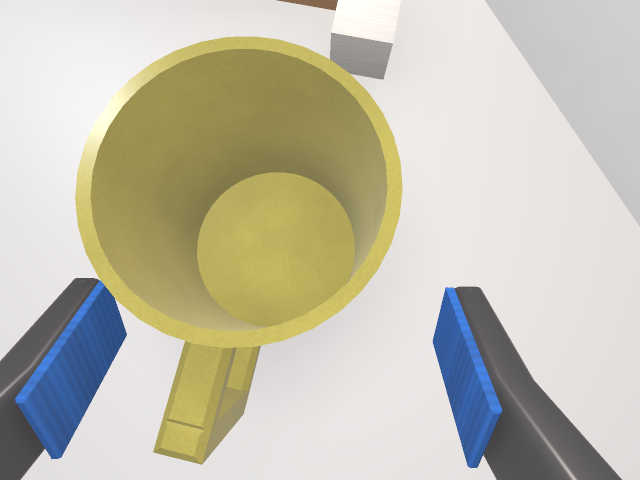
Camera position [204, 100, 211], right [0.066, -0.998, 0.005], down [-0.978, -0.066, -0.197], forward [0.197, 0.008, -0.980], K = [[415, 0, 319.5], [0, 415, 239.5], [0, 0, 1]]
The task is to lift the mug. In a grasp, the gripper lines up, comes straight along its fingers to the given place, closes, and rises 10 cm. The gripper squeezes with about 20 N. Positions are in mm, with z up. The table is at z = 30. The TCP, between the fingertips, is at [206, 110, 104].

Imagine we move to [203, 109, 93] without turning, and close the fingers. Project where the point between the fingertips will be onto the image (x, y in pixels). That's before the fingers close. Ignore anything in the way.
[285, 323]

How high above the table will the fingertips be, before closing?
63 mm

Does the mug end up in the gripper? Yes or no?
Yes
